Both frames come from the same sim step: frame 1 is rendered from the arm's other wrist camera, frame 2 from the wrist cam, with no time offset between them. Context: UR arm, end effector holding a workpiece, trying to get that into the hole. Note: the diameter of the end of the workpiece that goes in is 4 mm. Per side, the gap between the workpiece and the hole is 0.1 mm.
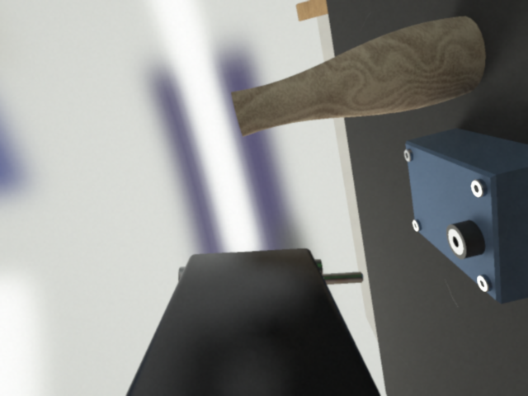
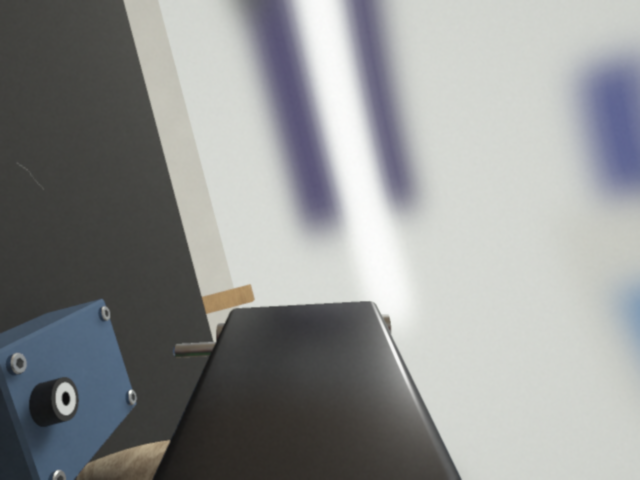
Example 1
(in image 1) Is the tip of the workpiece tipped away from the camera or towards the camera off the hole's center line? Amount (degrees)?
6° away
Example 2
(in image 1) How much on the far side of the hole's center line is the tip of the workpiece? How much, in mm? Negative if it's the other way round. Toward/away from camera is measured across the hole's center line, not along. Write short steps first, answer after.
Image 1: tip at (362, 277), hole at (455, 241)
Image 2: tip at (174, 351), hole at (65, 398)
Let g be the gap along the axis, d the offset away from image 1's camera, and s the offset downward in image 1
s ≈ 4.3 mm
In image 1 it looks 33.0 mm out along the axis: 0.92 g + 0.4 d - 0.01 s = 33.0
In image 2 it looks -5.3 mm across the axis (down is positive): -0.77 d - 0.64 s = -5.3
Solving: g = 34.5 mm, d = 3.3 mm
=> 3.3
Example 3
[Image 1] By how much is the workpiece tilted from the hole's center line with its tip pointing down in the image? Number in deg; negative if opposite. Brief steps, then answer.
Tip at (362, 277)
10 mm back along its center line: (335, 278)
If it were straight, that would be at (335, 283)
The difference has a component of 4.9 px up in the image
At about 2.85 px/mm, that's 4.9 / 2.85 = 1.7 mm
Its tail end leans asin(1.7 / 10) = 10° that way, so its tip points down in the image
=> 10
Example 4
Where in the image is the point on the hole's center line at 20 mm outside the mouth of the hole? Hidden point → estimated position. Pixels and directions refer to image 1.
(400, 255)
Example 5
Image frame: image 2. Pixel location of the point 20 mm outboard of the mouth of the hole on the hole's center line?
(131, 381)
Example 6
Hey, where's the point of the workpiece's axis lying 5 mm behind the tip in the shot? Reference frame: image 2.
(191, 350)
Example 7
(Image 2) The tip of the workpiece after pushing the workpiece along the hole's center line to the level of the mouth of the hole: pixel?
(60, 381)
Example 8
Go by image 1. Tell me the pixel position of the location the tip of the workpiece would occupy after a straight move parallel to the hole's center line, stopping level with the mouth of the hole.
(456, 254)
